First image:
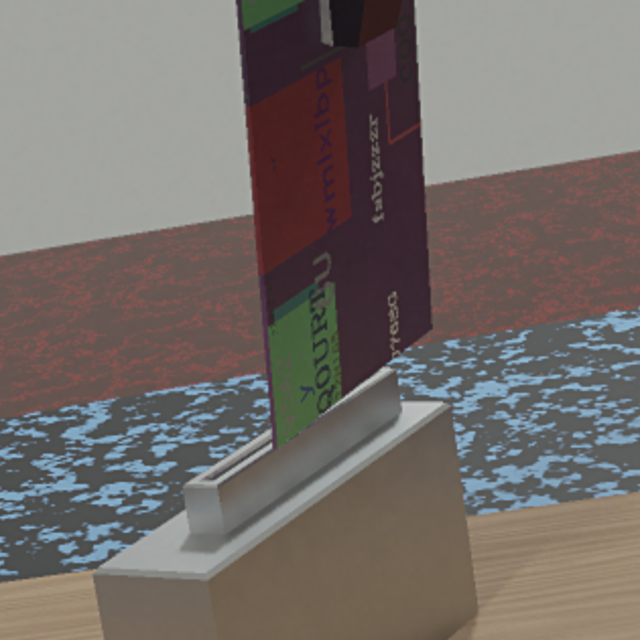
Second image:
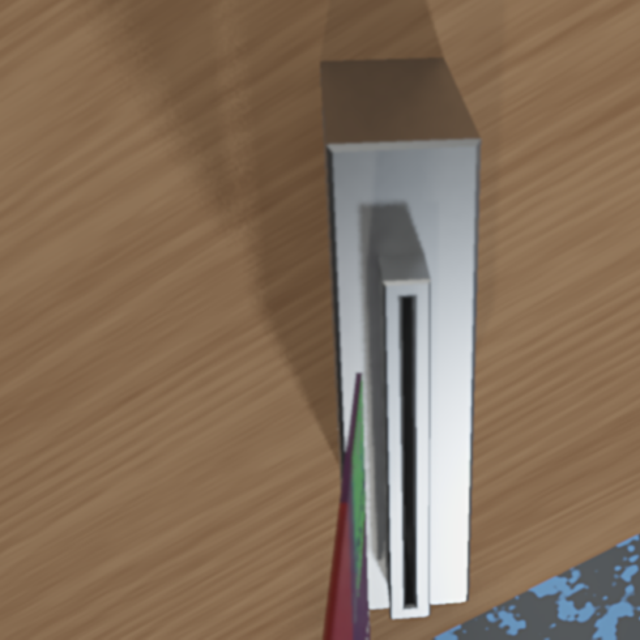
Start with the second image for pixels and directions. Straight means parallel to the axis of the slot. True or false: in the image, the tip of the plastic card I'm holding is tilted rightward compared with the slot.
True
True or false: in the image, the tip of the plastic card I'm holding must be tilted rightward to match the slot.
False
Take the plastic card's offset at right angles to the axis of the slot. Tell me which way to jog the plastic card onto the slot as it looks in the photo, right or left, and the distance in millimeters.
Right, 7.5 millimeters
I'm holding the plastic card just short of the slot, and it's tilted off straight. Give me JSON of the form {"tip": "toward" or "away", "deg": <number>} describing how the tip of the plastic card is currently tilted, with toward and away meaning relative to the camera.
{"tip": "away", "deg": 3.7}
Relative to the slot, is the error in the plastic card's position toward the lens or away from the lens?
Away from the lens
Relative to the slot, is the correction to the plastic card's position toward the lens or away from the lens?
Toward the lens
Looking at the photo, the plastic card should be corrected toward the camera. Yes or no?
Yes
